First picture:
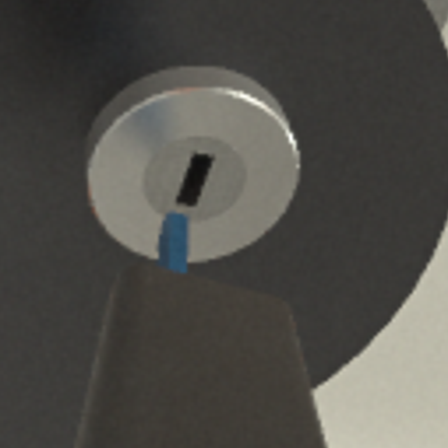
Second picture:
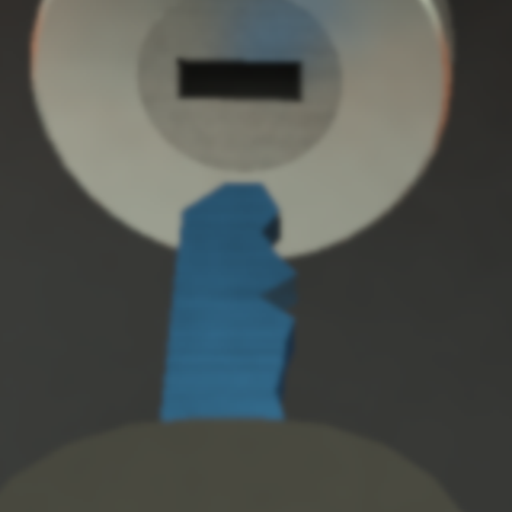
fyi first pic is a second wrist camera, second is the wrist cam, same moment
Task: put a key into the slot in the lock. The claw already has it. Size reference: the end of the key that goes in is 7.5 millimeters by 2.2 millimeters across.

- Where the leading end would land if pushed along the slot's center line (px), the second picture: [257, 133]
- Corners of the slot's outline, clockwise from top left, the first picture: [193, 152], [215, 156], [195, 207], [174, 203]
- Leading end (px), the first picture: [172, 222]
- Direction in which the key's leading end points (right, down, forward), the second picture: [0.00, -0.57, 0.82]

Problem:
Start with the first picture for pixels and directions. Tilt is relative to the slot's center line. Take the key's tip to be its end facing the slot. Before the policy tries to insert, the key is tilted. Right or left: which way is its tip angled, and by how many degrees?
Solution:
Right, 9 degrees

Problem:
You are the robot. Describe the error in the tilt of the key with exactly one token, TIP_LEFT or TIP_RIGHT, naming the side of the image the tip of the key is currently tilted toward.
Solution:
TIP_RIGHT

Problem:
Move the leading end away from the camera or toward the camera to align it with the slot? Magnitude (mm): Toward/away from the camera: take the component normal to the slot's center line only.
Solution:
0.8 mm away

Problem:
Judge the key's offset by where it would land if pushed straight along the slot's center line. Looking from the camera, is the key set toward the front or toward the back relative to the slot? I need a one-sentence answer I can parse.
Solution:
It is set toward the front.
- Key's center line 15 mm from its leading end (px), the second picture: [234, 346]
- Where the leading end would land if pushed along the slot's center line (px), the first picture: [163, 181]
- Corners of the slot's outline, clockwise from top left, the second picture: [176, 57], [301, 61], [302, 101], [177, 98]
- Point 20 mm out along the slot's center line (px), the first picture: [218, 275]
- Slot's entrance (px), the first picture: [194, 179]
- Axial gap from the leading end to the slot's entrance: 8.9 mm

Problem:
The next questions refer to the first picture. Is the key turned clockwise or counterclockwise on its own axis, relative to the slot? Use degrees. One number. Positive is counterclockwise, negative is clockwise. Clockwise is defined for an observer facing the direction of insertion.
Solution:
0
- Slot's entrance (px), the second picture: [239, 79]
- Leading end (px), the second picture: [244, 196]
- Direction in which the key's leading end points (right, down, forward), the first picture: [0.00, -0.57, 0.82]

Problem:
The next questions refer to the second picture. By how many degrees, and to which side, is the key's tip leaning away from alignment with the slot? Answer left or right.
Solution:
5 degrees, left

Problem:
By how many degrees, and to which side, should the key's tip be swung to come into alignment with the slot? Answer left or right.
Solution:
5 degrees, right
